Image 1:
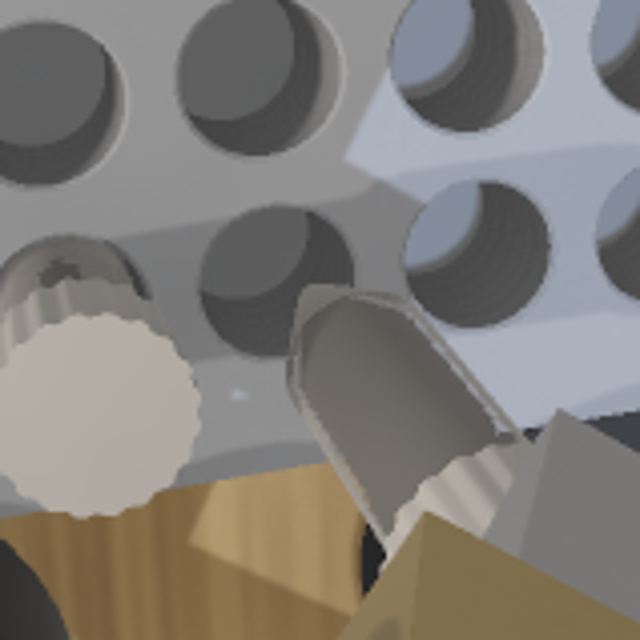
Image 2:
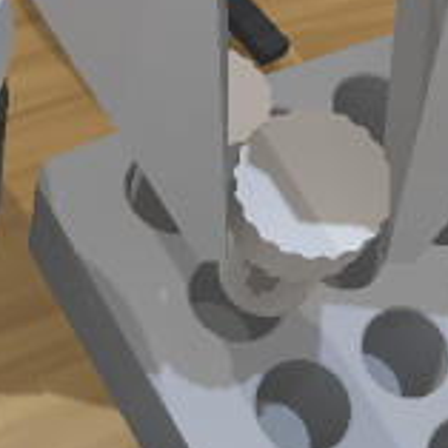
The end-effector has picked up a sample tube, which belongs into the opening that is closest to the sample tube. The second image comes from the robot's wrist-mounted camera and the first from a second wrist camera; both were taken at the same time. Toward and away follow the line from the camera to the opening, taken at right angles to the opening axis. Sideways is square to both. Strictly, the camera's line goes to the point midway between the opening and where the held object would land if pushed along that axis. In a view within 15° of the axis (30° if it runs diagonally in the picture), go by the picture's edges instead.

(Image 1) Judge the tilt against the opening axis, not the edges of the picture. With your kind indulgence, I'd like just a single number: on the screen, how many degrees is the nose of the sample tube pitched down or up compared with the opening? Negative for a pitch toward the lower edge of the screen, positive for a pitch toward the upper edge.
+11°
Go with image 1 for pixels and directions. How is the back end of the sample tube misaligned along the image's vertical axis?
Tilted down
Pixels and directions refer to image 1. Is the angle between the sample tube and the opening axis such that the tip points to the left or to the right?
left
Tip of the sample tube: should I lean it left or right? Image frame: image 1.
Right.
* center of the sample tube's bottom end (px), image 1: [315, 299]
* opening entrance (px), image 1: [278, 284]
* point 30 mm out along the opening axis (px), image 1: [353, 383]
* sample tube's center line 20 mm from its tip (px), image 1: [392, 406]
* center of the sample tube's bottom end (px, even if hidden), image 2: [256, 288]
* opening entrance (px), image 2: [238, 294]
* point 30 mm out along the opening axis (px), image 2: [291, 207]
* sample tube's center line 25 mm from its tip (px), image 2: [280, 244]
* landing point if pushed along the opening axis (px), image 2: [245, 305]
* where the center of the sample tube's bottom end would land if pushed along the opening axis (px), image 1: [300, 280]
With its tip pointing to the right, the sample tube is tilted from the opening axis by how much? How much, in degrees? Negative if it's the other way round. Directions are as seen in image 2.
1
